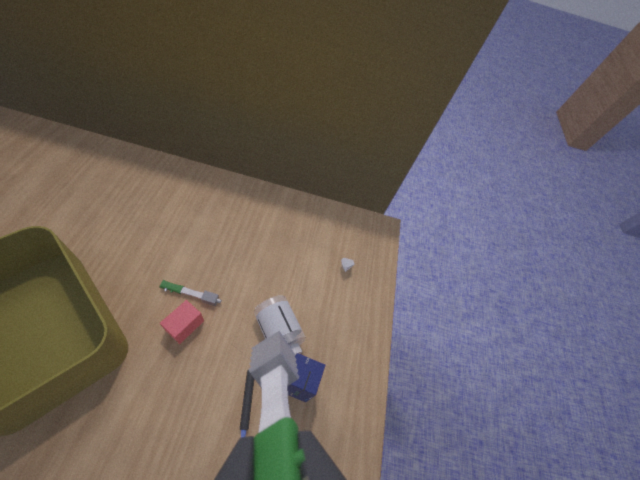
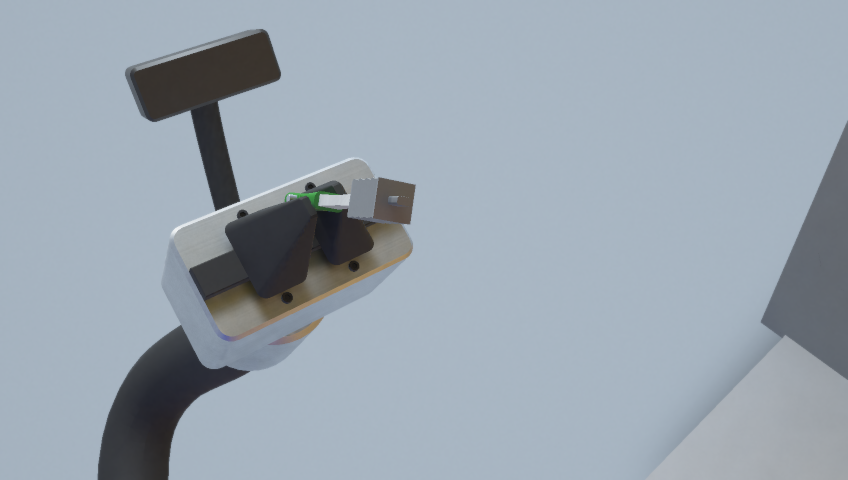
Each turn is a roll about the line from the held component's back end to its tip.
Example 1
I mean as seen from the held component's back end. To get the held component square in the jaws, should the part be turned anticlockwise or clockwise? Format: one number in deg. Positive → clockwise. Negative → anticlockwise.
31
